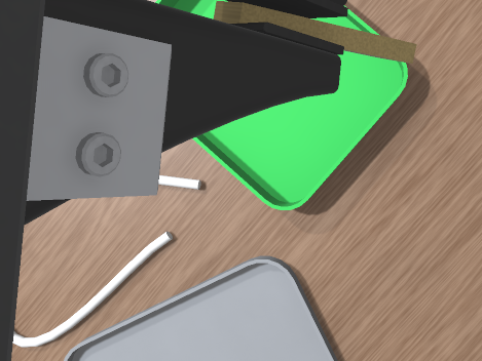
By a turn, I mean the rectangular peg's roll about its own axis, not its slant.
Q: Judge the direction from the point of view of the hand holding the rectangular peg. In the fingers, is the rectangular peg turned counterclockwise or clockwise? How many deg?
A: 9° clockwise
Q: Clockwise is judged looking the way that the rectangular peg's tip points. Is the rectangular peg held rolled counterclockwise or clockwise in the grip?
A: clockwise
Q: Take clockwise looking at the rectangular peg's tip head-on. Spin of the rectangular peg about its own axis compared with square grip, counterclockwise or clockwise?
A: counterclockwise
